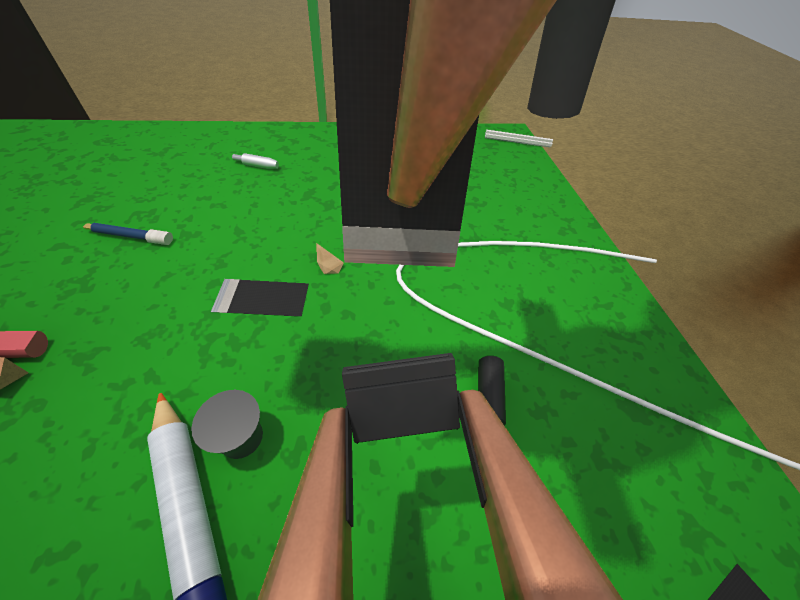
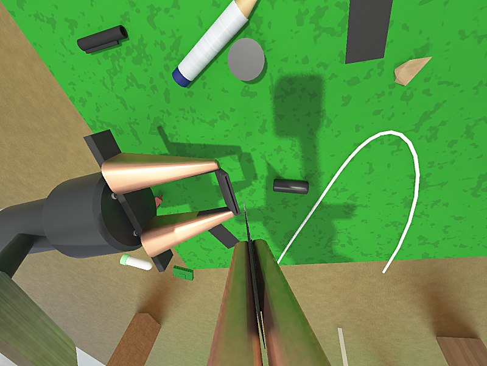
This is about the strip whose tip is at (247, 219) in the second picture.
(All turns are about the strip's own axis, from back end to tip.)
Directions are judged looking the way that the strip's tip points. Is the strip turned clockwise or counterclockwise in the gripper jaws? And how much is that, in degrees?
counterclockwise, 2 deg
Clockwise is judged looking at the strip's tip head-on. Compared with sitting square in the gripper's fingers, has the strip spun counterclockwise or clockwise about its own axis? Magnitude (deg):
clockwise, 2 deg
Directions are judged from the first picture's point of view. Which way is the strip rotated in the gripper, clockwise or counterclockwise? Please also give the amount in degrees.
counterclockwise, 2 deg
